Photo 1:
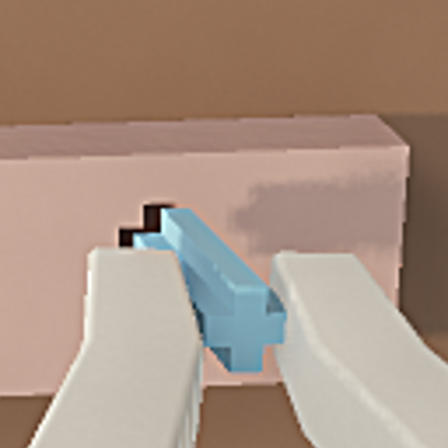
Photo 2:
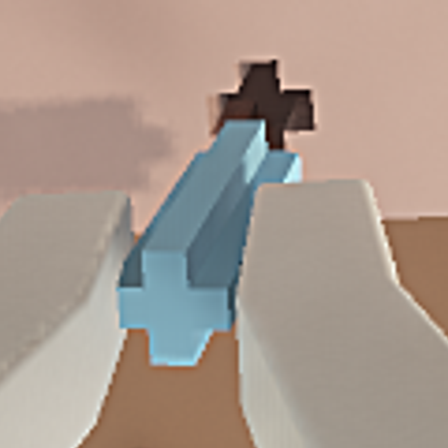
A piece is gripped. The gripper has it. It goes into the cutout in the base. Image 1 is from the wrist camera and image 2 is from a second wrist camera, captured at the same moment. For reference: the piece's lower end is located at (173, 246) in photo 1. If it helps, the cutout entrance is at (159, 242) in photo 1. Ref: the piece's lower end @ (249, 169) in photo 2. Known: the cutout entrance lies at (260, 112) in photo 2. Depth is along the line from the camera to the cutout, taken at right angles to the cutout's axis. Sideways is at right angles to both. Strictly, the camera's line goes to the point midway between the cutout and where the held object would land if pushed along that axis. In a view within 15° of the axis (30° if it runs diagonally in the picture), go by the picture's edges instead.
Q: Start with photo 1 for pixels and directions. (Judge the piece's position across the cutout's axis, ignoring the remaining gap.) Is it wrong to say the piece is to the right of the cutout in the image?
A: No
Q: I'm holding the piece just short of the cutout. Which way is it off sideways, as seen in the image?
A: Right.
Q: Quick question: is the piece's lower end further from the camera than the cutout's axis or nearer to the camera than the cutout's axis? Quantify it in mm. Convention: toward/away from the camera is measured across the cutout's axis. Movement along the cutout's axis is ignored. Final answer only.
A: Nearer, 2.4 mm
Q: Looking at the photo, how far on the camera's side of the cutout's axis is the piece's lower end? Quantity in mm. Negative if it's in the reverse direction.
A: +2.4
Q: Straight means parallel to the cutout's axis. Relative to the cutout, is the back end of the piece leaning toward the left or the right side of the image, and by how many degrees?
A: Toward the right side, 6 degrees
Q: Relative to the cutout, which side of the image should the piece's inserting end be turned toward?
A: Right
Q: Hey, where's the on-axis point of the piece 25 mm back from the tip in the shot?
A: (242, 322)
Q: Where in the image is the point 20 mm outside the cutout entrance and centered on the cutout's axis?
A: (192, 308)
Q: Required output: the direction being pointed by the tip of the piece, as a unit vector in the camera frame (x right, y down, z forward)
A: [-0.21, -0.24, 0.95]
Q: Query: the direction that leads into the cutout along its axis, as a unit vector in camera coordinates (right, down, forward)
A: [-0.11, -0.30, 0.95]
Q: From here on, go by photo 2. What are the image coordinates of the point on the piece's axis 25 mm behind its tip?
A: (175, 295)
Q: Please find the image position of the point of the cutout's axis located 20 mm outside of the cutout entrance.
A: (227, 185)
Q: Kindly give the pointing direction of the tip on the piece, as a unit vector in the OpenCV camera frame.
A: [0.10, -0.26, 0.96]
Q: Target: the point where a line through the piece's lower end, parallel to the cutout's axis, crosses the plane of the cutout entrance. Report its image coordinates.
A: (261, 140)
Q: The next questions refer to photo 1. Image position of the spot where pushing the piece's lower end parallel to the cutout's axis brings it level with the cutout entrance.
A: (160, 221)
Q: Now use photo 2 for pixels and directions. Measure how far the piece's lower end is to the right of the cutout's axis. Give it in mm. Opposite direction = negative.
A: +1.2
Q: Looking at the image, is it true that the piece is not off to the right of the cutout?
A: No
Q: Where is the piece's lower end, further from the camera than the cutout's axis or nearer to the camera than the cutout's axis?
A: Further
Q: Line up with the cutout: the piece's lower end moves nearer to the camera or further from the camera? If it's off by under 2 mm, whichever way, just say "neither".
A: Nearer
